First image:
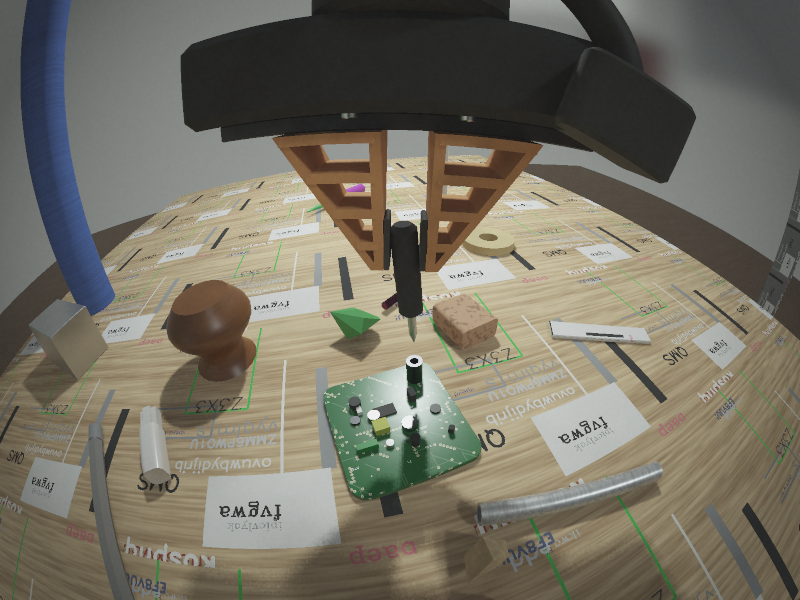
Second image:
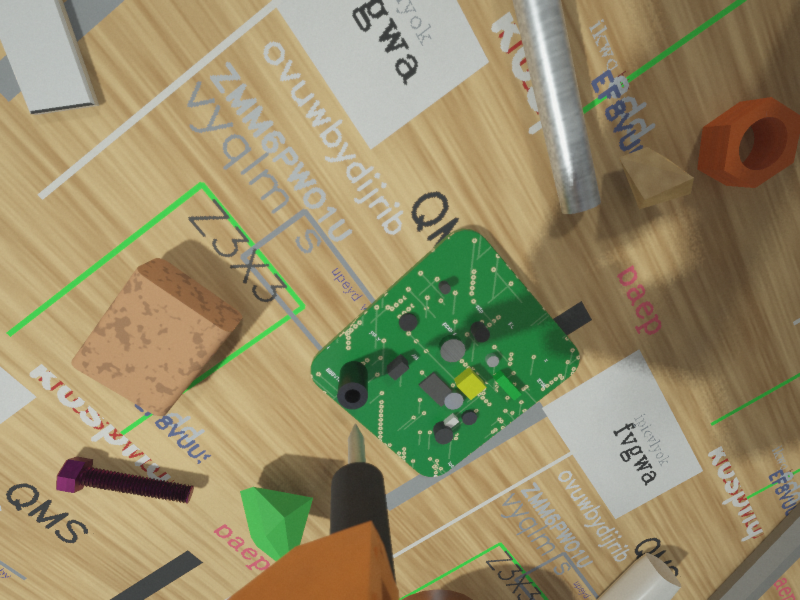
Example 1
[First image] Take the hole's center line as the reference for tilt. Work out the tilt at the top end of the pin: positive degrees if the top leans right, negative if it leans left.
-3°
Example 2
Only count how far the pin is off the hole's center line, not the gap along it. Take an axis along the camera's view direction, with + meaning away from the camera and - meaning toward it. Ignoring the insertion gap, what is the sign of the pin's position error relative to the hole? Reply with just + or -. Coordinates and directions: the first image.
-
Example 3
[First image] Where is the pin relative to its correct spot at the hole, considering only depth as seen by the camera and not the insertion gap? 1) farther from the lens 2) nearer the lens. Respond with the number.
2
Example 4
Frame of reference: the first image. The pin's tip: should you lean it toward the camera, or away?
toward
